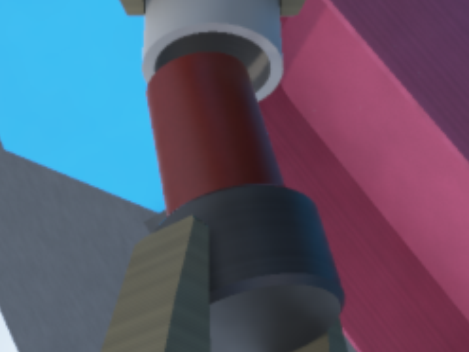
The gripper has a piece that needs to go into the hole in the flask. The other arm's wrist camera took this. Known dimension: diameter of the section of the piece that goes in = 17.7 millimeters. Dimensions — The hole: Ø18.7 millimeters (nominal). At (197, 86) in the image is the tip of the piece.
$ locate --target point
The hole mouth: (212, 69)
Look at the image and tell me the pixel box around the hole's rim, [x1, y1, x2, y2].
[154, 31, 270, 104]

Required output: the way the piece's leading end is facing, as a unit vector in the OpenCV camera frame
[-0.20, -0.74, 0.64]

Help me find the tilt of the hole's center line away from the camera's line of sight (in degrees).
51 deg

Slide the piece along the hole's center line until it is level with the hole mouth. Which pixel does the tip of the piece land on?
(197, 74)

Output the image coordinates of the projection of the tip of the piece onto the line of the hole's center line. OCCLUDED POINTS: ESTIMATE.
(212, 81)

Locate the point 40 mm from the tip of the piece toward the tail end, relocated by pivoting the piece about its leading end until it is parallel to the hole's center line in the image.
(195, 323)

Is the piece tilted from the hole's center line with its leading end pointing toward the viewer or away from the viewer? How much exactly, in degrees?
0 deg

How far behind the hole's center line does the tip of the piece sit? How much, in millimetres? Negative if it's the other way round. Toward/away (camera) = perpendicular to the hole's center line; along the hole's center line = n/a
+1

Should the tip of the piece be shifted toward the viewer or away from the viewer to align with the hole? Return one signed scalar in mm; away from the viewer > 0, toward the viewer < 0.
-1

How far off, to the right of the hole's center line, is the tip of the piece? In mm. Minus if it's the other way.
-2

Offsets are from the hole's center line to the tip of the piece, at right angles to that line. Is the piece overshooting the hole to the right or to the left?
left

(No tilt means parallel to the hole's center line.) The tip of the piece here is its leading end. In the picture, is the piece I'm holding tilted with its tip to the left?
Yes

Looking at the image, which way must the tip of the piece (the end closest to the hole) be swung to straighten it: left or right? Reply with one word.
right
